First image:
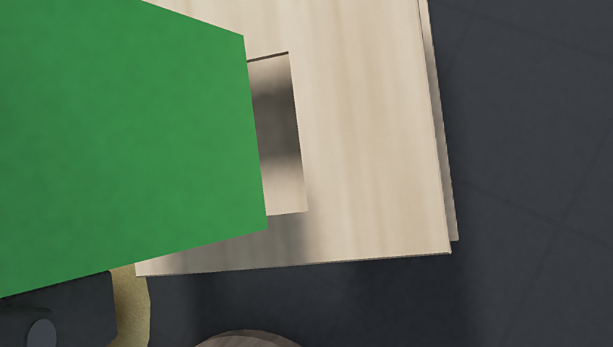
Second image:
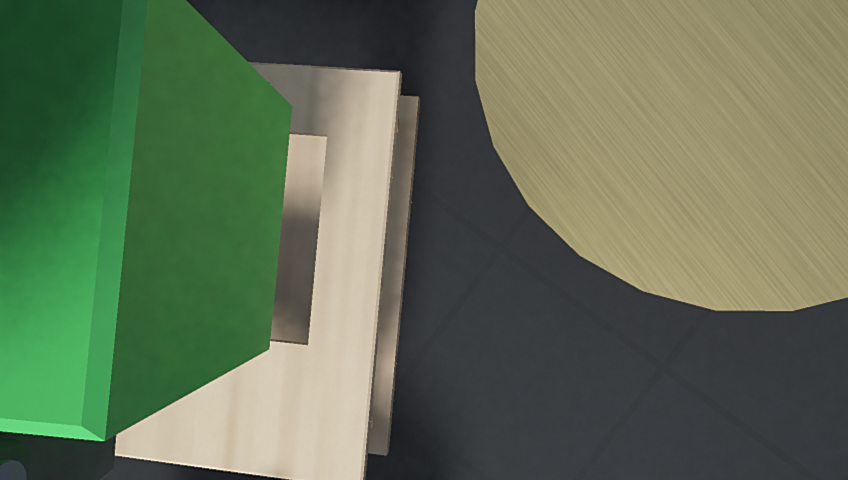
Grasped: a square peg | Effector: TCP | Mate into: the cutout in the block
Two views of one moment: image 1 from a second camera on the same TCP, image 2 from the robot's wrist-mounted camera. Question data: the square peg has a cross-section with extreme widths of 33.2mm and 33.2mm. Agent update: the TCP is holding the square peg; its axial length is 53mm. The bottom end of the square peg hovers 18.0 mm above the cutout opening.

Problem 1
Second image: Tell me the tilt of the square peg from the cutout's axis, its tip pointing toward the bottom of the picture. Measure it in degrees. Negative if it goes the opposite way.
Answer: 1
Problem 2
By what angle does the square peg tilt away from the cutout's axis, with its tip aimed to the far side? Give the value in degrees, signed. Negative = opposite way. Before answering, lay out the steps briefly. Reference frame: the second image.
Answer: Tip at x=163, y=217
30 mm back along its center line: x=53, y=202
If it were straight, that would be at x=18, y=203
The difference has a component of 32.7 px to the near side
At about 9.28 px/mm, that's 32.7 / 9.28 = 3.5 mm
Its tail end leans asin(3.5 / 30) = 7° that way, so its tip points to the far side
So: 7
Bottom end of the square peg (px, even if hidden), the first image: x=182, y=145
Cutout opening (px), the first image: x=226, y=142
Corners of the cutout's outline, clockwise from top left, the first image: x=152, y=80, x=288, y=50, x=308, y=211, x=169, y=226
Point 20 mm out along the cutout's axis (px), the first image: x=174, y=138
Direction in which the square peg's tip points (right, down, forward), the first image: [0.44, -0.04, 0.90]
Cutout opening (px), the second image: x=217, y=230
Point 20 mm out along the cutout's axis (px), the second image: x=157, y=226
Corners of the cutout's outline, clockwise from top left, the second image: x=130, y=120, x=327, y=134, x=308, y=345, x=111, y=323
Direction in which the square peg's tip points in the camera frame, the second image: [0.02, 0.02, 1.00]
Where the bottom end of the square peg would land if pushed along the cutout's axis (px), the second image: x=216, y=222
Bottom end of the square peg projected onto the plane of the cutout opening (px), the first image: x=228, y=148
